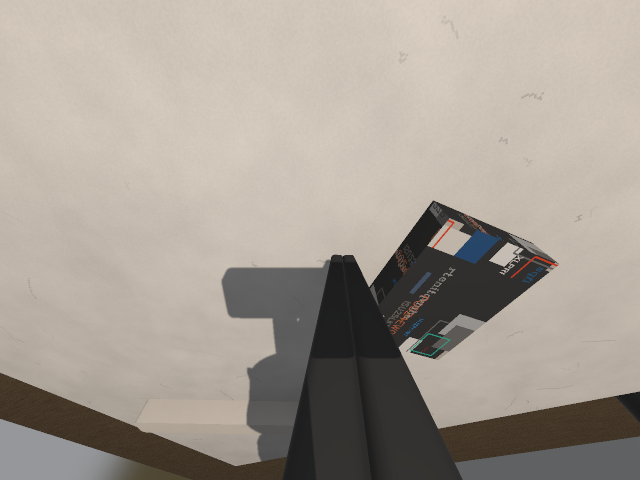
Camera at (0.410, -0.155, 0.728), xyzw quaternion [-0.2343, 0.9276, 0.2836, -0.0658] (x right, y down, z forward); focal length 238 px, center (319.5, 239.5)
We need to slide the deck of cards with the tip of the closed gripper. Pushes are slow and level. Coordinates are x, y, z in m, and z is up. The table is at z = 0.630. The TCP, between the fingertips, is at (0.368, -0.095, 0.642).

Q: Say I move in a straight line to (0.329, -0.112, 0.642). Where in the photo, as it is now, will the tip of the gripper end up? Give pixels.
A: (430, 272)

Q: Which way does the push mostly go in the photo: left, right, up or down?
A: right

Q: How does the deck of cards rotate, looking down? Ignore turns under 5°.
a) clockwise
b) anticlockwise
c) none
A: a

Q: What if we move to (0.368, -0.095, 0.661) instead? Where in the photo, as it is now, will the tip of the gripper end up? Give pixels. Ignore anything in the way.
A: (344, 297)
